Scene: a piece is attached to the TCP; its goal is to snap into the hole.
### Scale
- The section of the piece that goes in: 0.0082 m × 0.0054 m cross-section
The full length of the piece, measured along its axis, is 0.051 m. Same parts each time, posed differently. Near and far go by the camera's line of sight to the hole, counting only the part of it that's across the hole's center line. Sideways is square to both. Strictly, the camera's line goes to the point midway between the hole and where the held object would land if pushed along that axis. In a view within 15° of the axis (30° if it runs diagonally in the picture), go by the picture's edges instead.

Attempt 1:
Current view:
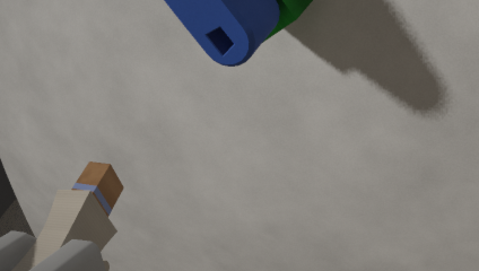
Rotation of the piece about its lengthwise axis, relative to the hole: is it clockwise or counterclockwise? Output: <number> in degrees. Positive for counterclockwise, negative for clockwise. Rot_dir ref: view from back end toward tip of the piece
-29
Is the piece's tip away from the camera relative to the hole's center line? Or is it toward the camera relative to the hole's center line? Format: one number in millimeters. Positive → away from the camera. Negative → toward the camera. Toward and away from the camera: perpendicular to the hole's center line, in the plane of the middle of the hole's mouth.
-2.7
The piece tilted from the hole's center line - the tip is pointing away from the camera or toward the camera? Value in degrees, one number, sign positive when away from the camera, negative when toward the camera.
0

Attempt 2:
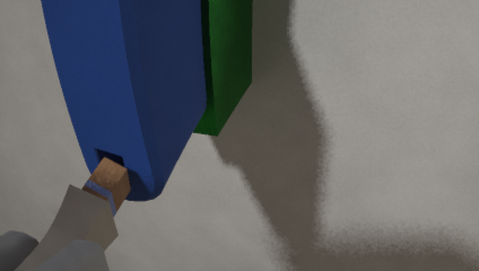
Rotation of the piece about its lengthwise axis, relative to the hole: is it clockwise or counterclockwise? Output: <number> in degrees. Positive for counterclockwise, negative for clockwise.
-10
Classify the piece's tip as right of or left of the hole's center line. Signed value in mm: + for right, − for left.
1.6
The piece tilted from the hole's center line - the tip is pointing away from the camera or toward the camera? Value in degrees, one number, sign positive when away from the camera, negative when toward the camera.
-5

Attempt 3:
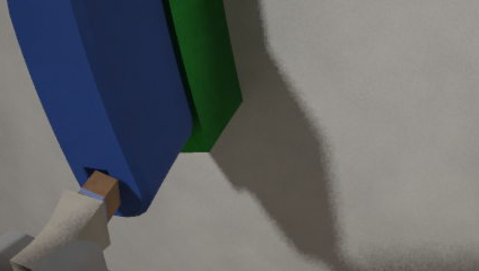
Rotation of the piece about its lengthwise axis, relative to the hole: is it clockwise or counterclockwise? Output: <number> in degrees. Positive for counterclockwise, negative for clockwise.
-17
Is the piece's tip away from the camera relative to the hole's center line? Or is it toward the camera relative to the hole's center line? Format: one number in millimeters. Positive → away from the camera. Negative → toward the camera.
-2.1
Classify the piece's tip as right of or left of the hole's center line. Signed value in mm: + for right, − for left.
1.6
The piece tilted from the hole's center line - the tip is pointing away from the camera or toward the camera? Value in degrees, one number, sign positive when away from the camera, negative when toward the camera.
5

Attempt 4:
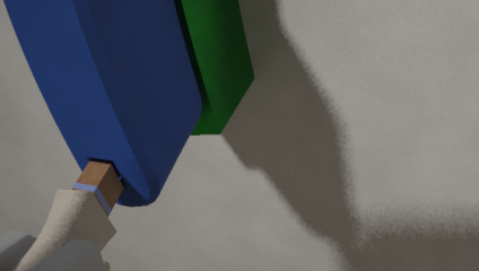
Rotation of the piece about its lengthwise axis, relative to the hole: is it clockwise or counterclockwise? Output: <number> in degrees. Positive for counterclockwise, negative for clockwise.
0
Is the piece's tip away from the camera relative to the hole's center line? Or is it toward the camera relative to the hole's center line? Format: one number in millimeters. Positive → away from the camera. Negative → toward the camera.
0.0
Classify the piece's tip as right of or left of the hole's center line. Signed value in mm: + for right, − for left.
0.0
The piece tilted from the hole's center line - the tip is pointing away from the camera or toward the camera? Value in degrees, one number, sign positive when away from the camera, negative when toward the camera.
0

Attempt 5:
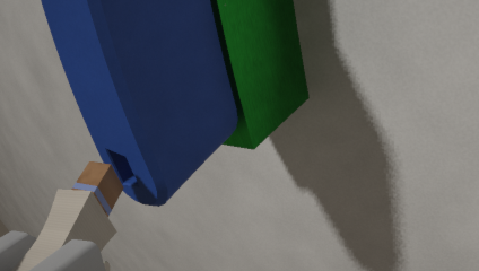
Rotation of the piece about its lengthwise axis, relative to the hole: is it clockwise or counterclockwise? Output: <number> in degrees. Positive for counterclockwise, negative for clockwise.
-3
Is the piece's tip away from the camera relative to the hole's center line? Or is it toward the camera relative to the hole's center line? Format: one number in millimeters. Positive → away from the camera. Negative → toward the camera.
-0.6
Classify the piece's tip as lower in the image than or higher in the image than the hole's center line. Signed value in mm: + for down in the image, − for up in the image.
-1.2
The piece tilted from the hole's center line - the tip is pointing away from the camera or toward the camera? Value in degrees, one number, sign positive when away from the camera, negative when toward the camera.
12

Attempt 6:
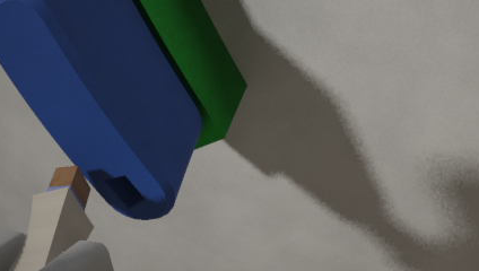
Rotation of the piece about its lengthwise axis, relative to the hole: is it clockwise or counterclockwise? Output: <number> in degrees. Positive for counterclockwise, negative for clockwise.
-16
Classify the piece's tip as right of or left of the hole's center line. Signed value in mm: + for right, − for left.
-11.4

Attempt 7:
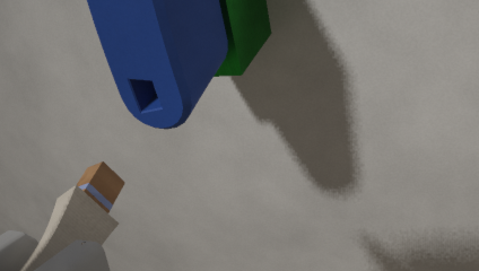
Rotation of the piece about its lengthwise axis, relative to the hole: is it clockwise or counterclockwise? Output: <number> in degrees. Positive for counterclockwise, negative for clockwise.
27
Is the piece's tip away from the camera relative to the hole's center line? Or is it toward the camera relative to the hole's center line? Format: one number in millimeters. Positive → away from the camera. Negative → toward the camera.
3.5
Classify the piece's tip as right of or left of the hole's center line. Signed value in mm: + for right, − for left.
3.0
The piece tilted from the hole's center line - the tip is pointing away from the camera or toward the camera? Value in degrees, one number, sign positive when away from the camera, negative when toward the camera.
0

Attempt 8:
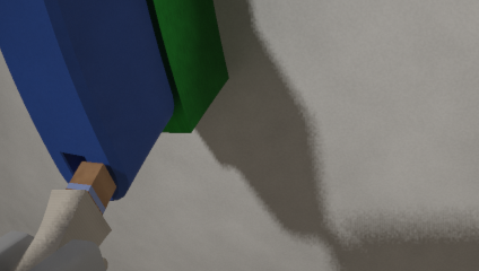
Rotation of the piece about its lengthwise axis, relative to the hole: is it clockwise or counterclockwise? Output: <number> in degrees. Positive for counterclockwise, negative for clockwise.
2
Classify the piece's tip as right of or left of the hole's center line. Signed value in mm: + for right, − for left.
4.3
